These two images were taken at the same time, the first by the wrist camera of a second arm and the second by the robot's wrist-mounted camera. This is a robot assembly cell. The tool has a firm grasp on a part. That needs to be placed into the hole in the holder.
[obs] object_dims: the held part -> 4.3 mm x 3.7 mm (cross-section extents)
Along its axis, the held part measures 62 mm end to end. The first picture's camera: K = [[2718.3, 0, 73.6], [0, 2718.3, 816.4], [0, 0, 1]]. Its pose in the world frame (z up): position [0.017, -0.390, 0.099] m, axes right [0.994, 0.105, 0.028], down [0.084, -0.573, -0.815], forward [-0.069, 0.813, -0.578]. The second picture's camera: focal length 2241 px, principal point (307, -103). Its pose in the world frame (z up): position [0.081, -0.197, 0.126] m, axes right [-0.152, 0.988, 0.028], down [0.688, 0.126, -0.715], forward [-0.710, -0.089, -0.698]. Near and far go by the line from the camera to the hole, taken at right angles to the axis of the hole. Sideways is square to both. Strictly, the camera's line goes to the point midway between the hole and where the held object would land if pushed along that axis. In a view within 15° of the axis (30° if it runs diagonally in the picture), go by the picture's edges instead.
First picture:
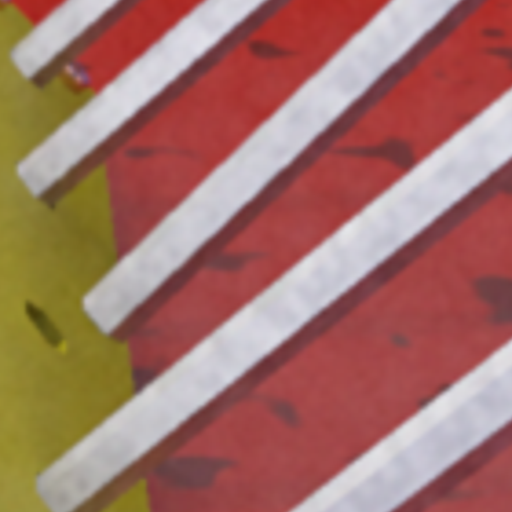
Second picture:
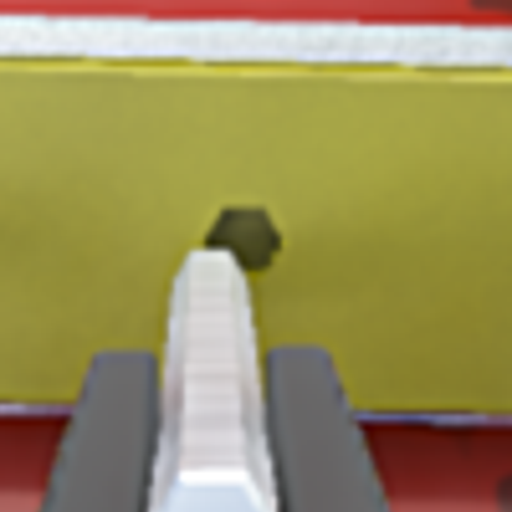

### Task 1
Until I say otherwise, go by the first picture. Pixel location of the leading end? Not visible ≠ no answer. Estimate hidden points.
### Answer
(101, 323)
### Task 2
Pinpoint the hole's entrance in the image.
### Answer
(46, 327)
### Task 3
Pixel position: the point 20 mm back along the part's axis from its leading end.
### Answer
(307, 126)
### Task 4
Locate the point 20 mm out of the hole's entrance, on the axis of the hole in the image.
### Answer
(259, 147)
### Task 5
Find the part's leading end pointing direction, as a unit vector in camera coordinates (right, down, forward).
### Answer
[-0.71, 0.61, 0.36]
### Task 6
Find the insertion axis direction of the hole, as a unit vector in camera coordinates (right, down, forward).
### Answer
[-0.75, 0.56, 0.36]
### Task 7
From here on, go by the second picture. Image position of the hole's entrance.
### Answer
(243, 242)
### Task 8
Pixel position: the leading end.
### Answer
(210, 281)
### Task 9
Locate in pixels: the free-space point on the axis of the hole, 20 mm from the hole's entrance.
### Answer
(238, 307)
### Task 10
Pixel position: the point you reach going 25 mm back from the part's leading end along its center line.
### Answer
(210, 348)
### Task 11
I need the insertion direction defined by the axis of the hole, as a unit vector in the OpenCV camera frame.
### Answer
[-0.01, -0.02, 1.00]
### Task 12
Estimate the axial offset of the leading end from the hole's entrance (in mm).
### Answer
3.6 mm
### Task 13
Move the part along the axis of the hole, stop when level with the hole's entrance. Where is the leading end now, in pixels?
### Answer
(211, 270)
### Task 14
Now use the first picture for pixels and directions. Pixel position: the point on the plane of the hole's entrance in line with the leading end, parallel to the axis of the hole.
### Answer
(63, 355)
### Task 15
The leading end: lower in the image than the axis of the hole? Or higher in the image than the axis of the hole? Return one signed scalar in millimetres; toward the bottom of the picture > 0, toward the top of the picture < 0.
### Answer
2.3
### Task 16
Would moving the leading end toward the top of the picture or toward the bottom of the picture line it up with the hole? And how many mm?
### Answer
Up, 2.3 mm
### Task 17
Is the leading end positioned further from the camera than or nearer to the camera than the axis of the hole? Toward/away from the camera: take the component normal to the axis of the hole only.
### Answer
Nearer
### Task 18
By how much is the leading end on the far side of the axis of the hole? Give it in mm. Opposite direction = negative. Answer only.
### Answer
-1.2
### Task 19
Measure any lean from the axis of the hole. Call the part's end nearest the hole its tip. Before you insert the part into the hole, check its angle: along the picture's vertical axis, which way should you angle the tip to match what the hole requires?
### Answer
Up
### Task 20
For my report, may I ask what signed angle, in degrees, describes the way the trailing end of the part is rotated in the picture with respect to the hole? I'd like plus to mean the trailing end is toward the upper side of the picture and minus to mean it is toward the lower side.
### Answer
+4°
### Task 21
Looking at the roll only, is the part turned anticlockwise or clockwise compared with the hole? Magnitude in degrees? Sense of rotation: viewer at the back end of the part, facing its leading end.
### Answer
Anticlockwise, 2°
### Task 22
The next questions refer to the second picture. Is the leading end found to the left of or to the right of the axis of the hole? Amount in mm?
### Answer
Left, 2.0 mm
